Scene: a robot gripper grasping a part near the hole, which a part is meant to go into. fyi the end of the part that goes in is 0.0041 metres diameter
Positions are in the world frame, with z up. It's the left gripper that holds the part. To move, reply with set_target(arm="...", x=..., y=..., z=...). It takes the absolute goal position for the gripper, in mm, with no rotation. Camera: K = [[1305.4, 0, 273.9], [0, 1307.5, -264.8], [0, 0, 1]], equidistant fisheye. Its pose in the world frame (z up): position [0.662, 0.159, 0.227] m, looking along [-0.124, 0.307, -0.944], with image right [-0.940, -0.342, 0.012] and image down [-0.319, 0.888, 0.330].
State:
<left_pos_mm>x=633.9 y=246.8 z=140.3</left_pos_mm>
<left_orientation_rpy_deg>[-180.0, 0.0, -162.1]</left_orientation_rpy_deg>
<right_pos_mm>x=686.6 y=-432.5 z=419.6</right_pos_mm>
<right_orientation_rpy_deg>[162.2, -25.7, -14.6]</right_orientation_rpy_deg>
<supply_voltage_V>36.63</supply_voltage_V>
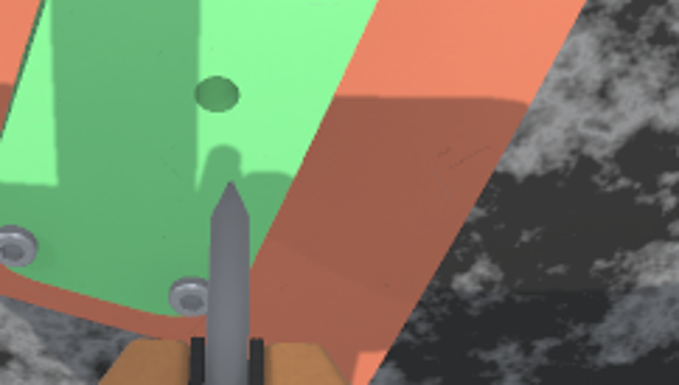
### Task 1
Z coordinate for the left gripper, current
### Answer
140.3
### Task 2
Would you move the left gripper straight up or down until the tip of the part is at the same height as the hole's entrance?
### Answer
set_target(arm="left", x=633.9, y=246.8, z=130.2)
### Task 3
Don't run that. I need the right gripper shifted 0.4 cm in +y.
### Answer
set_target(arm="right", x=686.6, y=-428.5, z=419.6)
